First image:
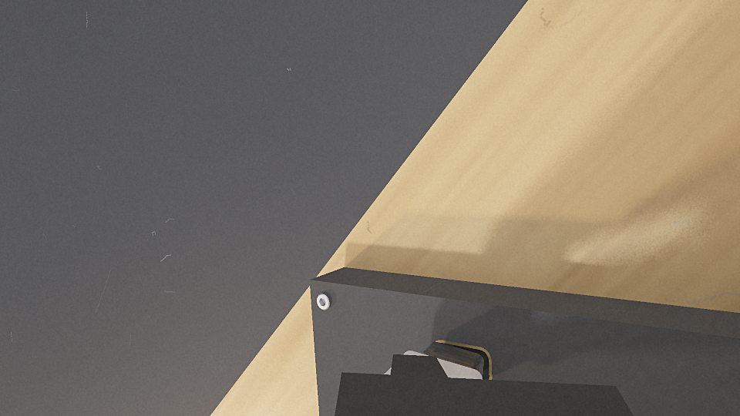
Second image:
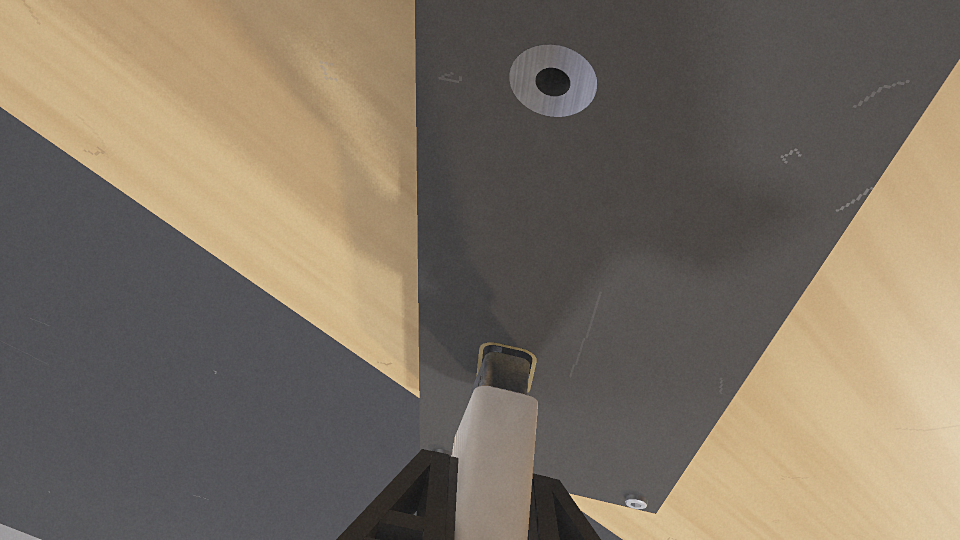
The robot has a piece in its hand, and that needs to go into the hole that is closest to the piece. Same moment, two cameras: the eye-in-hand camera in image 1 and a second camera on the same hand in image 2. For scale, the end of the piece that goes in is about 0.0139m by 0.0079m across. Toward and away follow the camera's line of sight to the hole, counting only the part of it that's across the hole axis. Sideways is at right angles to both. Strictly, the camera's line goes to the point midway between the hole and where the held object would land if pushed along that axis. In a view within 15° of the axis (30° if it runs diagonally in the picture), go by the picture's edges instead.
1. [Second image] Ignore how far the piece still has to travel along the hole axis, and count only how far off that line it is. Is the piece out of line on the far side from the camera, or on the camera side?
On the far side from the camera, 0.9 mm.
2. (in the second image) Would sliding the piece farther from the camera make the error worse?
Yes
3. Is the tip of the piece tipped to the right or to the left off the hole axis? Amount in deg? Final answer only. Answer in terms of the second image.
Left, 5°
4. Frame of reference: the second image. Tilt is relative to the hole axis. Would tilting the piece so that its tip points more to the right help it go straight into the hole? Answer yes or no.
yes
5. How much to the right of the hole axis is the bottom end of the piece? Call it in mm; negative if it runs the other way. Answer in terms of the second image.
-0.6
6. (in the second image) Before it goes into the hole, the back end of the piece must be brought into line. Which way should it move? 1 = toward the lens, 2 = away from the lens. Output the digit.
2
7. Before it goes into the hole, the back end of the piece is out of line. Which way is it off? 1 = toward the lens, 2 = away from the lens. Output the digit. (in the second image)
1
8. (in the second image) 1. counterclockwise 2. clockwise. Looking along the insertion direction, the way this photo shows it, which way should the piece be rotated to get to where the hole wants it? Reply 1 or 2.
1
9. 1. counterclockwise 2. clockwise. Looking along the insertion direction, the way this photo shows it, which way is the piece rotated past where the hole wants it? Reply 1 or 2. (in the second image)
2
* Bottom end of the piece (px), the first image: [455, 361]
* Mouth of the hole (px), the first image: [461, 363]
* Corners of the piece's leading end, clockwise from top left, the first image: [430, 339], [484, 354], [482, 384], [428, 367]
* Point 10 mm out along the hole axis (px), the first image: [441, 378]
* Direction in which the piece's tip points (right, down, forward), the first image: [0.47, -0.25, 0.85]
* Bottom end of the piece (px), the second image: [500, 376]
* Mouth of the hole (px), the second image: [505, 369]
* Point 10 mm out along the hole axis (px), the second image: [493, 419]
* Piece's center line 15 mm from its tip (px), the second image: [491, 451]
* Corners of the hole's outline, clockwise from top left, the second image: [484, 342], [534, 353], [525, 394], [479, 384]
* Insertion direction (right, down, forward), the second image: [0.22, -0.77, 0.59]
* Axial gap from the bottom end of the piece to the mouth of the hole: 1.2 mm
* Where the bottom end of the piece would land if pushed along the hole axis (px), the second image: [501, 370]
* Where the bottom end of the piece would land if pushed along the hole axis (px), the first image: [458, 359]
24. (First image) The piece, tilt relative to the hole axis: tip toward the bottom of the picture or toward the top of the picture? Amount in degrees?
Up, 8°
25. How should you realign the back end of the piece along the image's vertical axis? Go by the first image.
Tilt it up
